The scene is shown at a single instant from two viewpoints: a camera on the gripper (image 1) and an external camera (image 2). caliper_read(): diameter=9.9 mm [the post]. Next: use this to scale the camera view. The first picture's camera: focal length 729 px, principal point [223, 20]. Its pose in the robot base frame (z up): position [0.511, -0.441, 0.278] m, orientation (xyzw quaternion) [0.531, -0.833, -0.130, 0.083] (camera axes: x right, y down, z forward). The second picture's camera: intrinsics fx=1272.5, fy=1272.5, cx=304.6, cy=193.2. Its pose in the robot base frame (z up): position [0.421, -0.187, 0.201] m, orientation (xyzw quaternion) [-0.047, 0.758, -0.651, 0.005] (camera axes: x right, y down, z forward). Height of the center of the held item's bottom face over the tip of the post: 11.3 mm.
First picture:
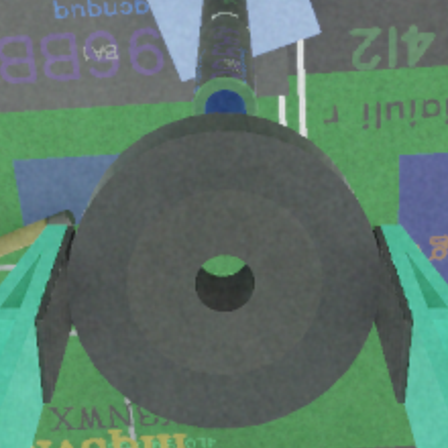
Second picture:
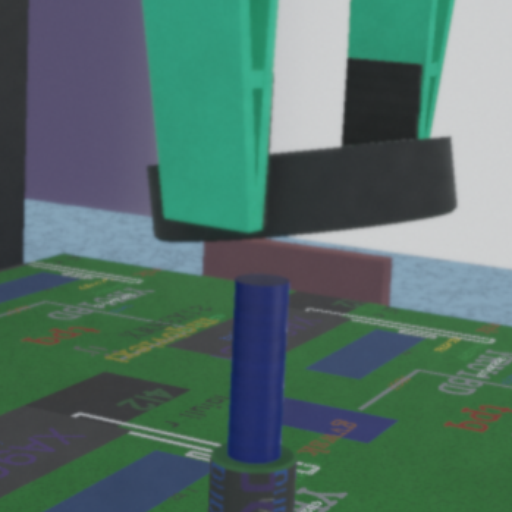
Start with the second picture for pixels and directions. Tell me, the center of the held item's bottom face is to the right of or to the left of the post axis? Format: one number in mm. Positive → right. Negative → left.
7.2
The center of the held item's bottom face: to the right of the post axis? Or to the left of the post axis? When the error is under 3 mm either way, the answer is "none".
right
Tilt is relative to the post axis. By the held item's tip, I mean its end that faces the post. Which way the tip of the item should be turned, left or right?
It should be turned to the left.
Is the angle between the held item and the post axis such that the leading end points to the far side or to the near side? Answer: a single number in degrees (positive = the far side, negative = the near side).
-7
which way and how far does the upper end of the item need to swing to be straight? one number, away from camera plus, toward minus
-7°
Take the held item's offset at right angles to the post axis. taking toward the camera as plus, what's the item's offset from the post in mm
+4.7 mm
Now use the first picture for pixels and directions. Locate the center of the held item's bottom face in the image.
[222, 250]
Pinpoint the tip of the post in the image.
[225, 178]
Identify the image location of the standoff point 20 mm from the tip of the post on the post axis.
[225, 238]
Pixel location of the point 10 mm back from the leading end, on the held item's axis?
[224, 275]
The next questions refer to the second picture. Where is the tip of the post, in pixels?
[262, 279]
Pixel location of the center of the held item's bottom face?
[306, 224]
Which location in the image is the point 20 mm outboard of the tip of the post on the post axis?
[267, 169]
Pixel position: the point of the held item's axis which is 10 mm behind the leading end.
[300, 167]
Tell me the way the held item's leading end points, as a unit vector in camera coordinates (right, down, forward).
[0.10, 0.99, 0.04]
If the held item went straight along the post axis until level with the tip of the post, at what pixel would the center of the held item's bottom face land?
[302, 287]
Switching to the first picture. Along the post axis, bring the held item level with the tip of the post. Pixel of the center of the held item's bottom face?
[222, 216]
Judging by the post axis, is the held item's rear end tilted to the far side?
no
